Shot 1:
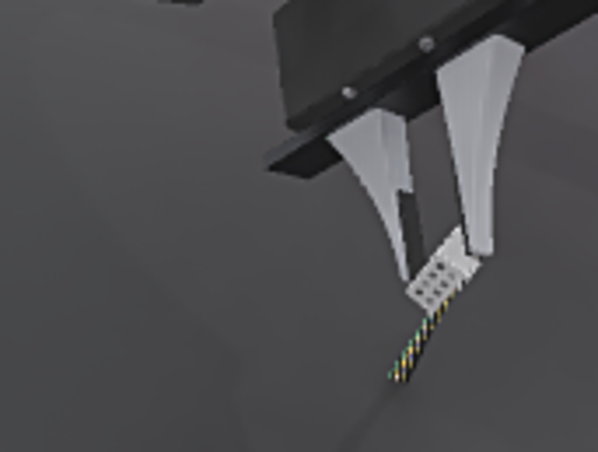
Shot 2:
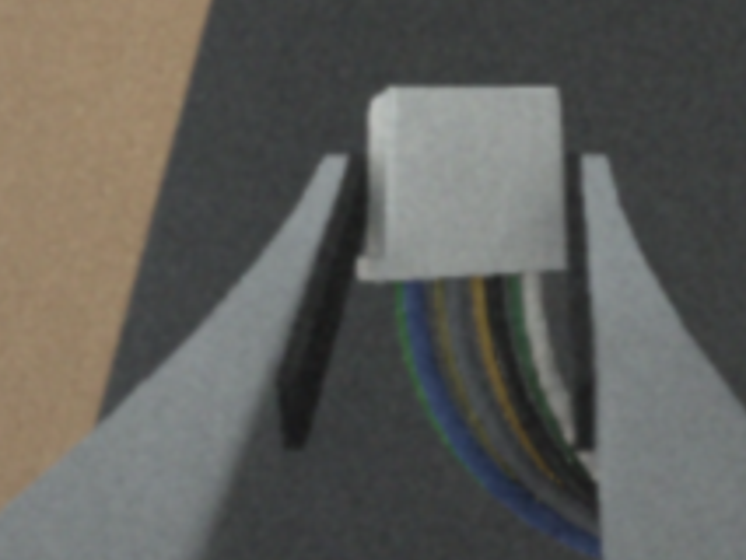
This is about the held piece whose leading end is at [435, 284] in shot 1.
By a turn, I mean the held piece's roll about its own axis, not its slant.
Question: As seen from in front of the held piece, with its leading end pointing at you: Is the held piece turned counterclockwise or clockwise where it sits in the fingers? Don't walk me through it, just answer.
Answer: Counterclockwise

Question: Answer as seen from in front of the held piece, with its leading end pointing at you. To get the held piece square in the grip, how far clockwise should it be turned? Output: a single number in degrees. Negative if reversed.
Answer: 21

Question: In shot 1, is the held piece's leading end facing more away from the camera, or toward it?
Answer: Toward
